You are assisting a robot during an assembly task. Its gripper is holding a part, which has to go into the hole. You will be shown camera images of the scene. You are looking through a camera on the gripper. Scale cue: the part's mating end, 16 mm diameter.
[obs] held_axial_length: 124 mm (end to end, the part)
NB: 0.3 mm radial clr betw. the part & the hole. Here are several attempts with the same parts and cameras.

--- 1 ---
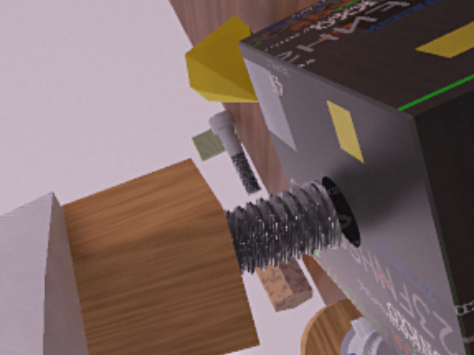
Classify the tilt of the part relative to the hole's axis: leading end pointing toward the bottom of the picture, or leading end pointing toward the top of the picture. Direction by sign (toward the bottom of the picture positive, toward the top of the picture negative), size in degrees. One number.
6

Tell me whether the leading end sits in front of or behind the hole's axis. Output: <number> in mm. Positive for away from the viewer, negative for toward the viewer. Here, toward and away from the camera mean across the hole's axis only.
1.5
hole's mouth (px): (340, 211)

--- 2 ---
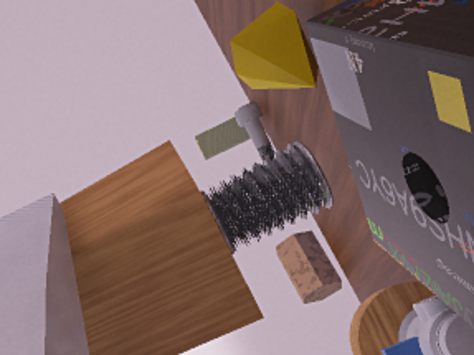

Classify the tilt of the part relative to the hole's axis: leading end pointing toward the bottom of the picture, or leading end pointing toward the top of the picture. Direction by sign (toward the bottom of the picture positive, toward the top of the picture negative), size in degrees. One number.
-2

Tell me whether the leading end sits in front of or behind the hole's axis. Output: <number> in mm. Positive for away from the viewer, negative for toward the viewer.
-5.4
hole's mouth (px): (424, 188)

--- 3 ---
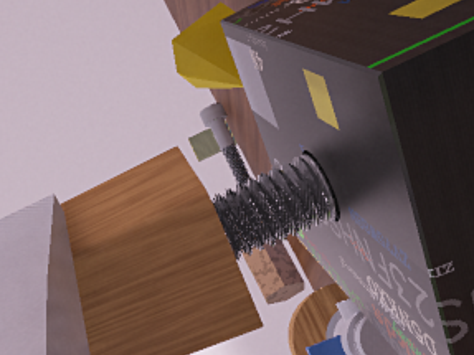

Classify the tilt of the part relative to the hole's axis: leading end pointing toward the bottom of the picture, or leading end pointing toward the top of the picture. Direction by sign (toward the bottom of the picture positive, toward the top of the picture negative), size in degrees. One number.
0

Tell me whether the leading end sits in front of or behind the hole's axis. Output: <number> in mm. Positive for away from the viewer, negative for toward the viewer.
0.0
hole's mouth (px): (320, 186)

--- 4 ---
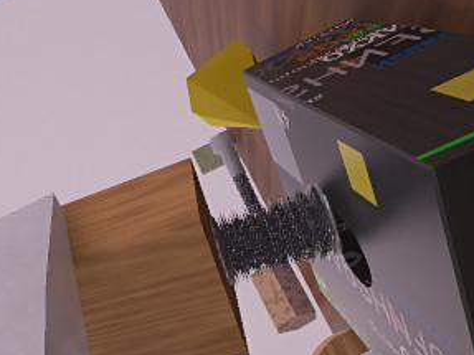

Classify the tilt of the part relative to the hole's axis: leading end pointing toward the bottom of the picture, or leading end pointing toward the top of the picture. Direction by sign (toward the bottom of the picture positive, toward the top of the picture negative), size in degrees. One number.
7

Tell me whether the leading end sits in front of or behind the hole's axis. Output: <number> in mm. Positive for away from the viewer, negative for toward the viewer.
-3.0
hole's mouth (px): (350, 250)

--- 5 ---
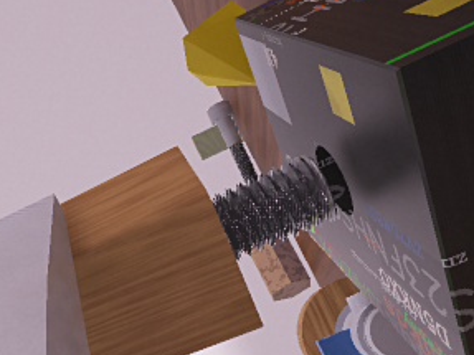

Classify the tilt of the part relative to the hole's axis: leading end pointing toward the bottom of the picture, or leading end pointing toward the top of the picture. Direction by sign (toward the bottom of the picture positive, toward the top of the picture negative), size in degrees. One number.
0

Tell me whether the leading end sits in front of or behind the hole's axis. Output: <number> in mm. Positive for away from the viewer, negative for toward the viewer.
-3.6
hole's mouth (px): (333, 180)

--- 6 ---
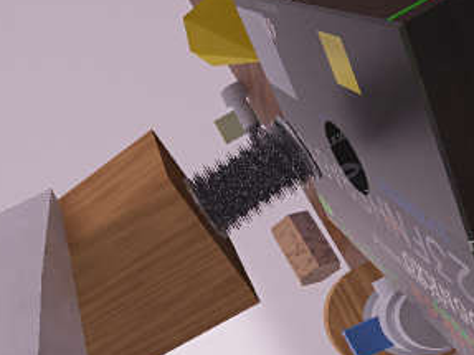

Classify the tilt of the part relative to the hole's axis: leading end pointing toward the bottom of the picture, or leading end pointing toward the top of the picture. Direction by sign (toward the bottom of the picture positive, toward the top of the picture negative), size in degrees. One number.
-6
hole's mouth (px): (346, 158)

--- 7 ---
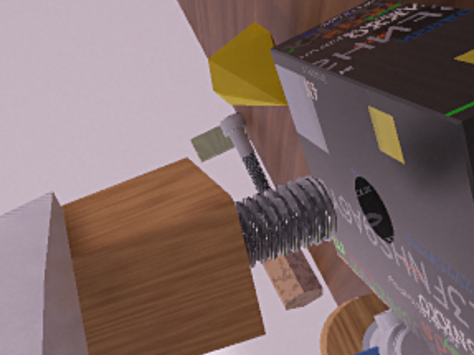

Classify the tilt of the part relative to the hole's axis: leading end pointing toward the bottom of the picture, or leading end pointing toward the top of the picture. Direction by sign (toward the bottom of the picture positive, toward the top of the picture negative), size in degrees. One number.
4

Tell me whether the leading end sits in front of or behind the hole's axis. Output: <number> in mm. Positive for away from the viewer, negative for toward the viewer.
-2.0
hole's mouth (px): (373, 210)

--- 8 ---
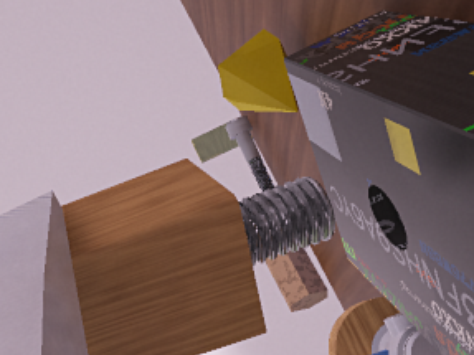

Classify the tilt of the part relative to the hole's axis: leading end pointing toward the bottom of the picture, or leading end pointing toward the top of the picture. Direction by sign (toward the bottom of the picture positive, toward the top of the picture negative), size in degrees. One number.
3

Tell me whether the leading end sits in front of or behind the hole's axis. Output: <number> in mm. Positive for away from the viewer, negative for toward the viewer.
-4.0
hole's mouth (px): (387, 217)
